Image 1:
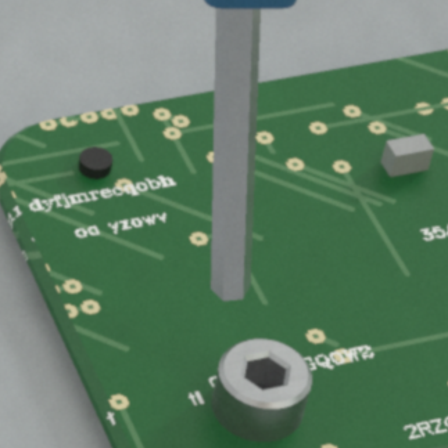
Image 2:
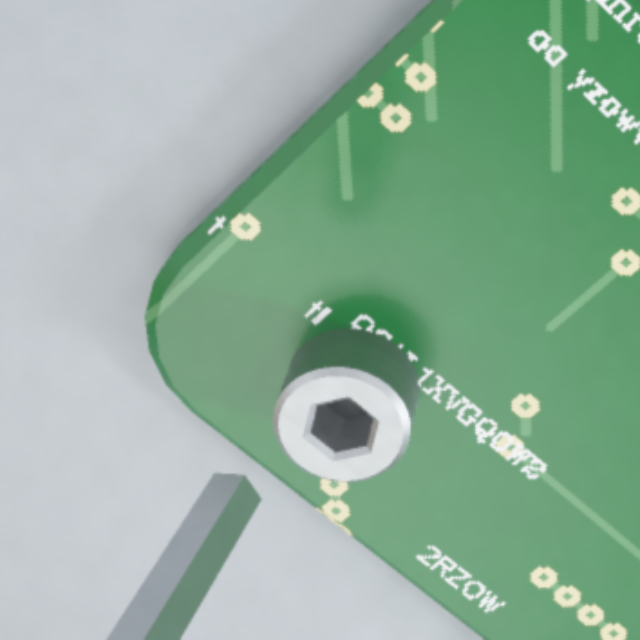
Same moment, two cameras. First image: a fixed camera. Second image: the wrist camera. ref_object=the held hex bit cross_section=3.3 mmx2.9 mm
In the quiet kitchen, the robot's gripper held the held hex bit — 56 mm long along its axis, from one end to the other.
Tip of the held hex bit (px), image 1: x=230, y=288
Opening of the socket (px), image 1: x=266, y=370
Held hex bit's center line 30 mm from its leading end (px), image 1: x=237, y=26
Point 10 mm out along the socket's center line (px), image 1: x=284, y=293
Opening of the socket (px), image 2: x=340, y=429
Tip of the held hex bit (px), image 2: x=232, y=495
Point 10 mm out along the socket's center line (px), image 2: x=313, y=530
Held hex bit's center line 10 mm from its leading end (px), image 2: x=168, y=600
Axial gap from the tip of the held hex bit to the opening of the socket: 12.0 mm
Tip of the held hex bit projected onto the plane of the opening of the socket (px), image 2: x=274, y=376
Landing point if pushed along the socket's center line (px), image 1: x=211, y=381
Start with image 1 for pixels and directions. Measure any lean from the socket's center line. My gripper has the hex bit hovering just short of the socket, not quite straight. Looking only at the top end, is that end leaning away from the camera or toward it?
Toward the camera.
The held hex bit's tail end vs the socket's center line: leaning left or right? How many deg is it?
Left, 7°
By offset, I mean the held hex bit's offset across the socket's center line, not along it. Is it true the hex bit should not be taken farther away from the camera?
No
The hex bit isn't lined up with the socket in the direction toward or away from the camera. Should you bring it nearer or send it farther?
Farther
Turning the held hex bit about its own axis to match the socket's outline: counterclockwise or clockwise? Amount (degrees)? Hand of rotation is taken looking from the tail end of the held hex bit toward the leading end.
Counterclockwise, 14°
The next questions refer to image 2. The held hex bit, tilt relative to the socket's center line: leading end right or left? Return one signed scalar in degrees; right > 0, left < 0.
7
